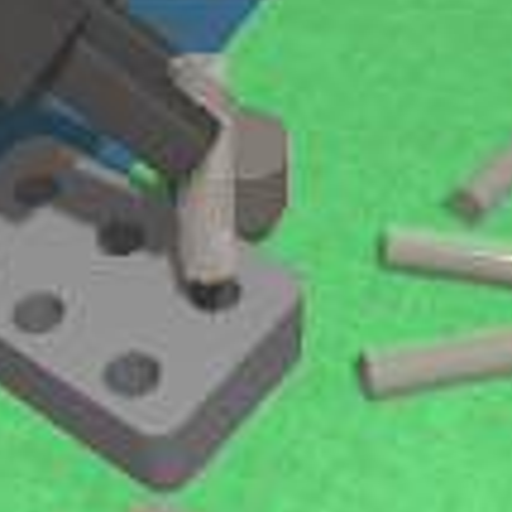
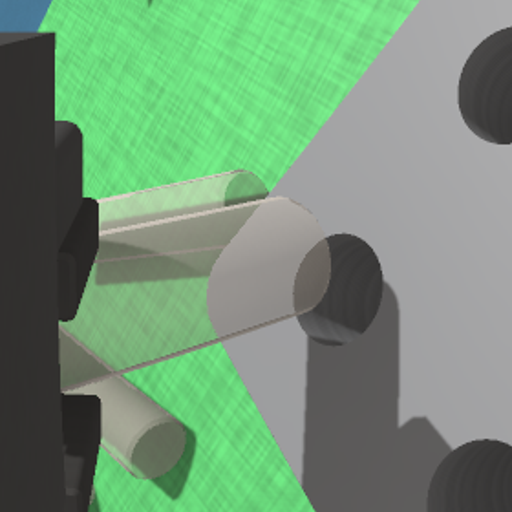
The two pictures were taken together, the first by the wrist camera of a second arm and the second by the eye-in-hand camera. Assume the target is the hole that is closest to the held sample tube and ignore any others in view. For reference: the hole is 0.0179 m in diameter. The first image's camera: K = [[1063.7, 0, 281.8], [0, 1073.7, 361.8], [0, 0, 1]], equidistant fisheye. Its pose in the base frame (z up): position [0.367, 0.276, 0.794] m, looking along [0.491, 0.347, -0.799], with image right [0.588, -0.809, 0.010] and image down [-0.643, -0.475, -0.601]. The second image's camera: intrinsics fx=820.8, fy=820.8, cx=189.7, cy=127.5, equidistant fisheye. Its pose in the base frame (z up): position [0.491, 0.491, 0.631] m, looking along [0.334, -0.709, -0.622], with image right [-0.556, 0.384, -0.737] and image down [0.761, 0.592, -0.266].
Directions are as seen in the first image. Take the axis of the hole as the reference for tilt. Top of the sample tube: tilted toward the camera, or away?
Away
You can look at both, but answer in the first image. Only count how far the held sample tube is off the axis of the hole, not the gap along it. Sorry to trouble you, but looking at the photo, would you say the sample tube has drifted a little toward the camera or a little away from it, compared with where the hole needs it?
toward
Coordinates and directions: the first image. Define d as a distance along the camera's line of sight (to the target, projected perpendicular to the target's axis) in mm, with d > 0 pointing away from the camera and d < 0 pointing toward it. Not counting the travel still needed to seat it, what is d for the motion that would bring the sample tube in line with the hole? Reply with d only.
3.4
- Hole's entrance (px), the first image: x=214, y=291
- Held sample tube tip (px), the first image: x=208, y=271
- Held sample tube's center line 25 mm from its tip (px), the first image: x=205, y=199
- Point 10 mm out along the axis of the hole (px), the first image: x=213, y=271
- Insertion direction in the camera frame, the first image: [-0.01, 0.60, 0.80]
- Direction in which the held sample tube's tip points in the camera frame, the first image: [0.01, 0.84, 0.54]
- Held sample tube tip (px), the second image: x=289, y=254
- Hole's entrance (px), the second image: x=336, y=289
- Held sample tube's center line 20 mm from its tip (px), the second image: x=182, y=283
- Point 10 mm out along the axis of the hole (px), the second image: x=294, y=281
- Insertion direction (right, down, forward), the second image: [0.74, 0.27, 0.62]
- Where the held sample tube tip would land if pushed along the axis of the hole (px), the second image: x=346, y=268
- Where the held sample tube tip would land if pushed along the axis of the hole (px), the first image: x=210, y=299
